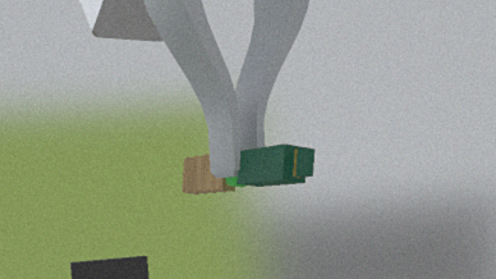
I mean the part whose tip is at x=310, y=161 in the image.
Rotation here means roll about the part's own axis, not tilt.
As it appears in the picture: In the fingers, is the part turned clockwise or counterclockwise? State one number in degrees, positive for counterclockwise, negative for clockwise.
-9

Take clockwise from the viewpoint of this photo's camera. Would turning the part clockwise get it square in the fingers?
no

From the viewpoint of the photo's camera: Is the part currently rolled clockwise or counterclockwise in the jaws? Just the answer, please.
clockwise
